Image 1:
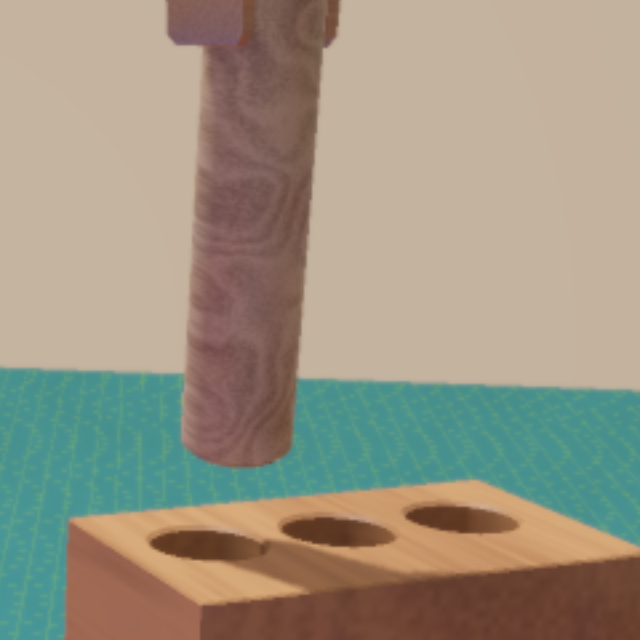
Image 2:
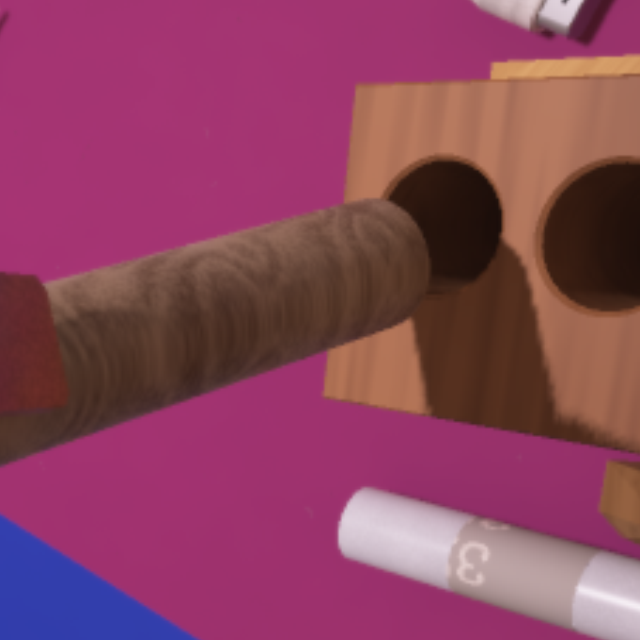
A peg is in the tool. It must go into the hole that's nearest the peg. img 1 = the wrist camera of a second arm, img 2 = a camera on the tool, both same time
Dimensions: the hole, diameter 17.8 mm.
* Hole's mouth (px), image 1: (207, 542)
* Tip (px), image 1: (235, 447)
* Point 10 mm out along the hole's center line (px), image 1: (210, 480)
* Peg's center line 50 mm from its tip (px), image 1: (257, 129)
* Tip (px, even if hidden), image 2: (378, 262)
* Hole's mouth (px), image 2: (435, 228)
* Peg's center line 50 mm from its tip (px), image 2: (82, 354)
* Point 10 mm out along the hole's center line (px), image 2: (395, 228)
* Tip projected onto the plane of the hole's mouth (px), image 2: (444, 259)
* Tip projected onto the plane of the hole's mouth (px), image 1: (231, 549)
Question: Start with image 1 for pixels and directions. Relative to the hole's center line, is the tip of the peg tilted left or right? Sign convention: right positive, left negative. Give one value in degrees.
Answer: -1.0
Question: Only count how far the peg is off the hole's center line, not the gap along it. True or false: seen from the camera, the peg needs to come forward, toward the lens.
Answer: False
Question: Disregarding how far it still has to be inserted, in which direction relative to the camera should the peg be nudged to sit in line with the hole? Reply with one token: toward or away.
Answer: away
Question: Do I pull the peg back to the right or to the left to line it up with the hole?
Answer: left
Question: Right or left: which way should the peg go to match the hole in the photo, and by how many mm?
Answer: Left, 3.6 mm
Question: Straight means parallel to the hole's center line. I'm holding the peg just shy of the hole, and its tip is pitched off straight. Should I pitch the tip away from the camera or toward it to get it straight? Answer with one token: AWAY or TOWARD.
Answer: TOWARD
